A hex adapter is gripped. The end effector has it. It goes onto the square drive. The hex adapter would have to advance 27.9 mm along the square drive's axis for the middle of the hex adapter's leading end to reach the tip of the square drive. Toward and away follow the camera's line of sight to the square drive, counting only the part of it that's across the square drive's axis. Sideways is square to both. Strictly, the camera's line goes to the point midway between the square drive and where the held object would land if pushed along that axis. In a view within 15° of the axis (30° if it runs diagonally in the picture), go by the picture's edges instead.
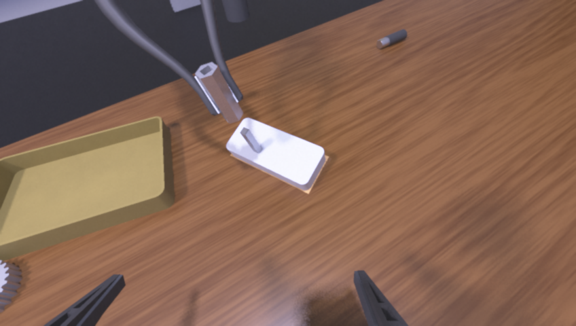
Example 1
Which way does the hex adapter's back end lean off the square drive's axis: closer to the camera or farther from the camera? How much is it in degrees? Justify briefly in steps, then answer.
Leading end at [234, 116]
30 mm back along its center line: [215, 85]
If it were straight, that would be at [215, 89]
The difference has a component of 4.2 px farther from the camera
At about 1.1 px/mm, that's 4.2 / 1.1 = 3.8 mm
Its back end leans asin(3.8 / 30) = 7° that way, so its leading end points closer to the camera
Answer: farther, 7°
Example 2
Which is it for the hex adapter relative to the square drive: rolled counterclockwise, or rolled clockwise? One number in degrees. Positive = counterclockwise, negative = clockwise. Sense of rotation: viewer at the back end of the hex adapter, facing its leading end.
-18
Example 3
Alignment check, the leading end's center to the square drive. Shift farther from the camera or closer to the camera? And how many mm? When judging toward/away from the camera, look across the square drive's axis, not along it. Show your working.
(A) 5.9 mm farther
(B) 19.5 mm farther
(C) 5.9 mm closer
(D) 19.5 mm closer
Leading end at [234, 116], square drive at [244, 130]
Gap along the axis ≈ 27.9 mm
Pushed straight on, it lands at [247, 135]
Its miss has a component of 5.6 px closer to the camera
Scale that way ≈ 0.95 px/mm
Offset = 5.6 / 0.95 = 5.9 mm
Answer: A
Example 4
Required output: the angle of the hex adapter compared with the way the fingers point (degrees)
38°
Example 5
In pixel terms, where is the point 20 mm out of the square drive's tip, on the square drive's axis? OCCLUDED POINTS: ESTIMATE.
[234, 117]
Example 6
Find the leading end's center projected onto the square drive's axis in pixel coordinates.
[230, 111]
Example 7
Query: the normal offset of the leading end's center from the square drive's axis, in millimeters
5.9 mm
